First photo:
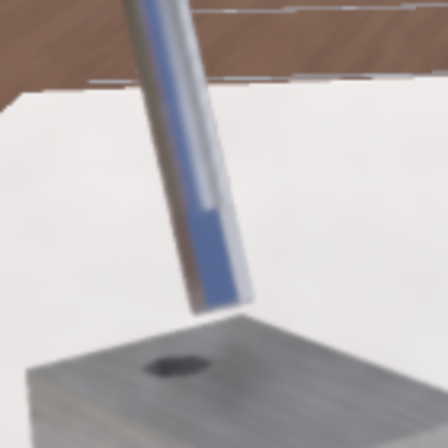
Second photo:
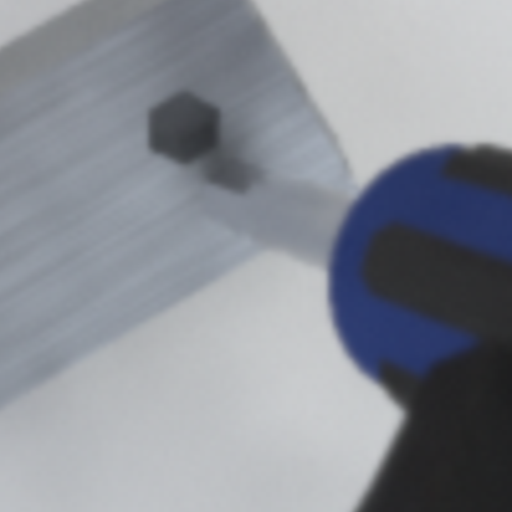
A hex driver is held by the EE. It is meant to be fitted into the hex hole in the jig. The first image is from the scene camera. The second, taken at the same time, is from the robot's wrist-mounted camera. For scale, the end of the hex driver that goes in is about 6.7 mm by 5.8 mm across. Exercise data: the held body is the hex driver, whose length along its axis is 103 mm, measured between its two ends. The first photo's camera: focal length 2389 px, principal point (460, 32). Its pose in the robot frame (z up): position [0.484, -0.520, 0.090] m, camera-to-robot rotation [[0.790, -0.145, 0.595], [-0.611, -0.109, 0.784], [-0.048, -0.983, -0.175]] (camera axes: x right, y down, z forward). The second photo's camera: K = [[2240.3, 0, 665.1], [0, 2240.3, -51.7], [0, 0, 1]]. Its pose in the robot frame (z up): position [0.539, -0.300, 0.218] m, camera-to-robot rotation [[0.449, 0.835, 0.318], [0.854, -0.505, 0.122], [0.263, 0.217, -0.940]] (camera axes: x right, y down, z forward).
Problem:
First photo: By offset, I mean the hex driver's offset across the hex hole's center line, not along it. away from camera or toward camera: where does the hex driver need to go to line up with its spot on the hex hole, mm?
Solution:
toward camera, 4 mm
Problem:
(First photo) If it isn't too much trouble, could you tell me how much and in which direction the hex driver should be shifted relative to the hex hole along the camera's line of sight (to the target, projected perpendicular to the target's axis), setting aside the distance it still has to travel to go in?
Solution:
4 mm toward the camera
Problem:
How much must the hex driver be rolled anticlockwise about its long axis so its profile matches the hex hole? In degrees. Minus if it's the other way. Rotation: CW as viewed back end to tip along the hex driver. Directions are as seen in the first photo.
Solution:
0
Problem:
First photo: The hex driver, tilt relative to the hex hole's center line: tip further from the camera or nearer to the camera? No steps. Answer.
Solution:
nearer
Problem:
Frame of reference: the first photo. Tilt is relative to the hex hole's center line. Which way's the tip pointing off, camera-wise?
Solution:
Toward the camera.
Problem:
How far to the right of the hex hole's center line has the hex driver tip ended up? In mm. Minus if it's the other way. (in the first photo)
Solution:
5
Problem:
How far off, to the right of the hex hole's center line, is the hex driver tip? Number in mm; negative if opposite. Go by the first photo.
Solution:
5
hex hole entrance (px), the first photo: (177, 366)
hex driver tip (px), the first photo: (224, 309)
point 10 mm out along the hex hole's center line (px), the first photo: (170, 268)
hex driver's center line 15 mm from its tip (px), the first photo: (191, 165)
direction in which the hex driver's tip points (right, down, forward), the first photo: [0.23, 0.96, -0.12]
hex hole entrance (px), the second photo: (183, 128)
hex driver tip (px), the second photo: (231, 193)
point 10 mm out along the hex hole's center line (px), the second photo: (190, 161)
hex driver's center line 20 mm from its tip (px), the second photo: (325, 228)
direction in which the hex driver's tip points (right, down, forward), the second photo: [-0.55, -0.05, 0.83]
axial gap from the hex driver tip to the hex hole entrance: 4 mm
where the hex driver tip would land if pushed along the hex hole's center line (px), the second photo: (227, 179)
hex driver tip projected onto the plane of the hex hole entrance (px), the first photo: (226, 349)
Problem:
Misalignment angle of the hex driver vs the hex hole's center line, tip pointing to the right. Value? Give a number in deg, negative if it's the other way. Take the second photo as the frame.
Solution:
-20
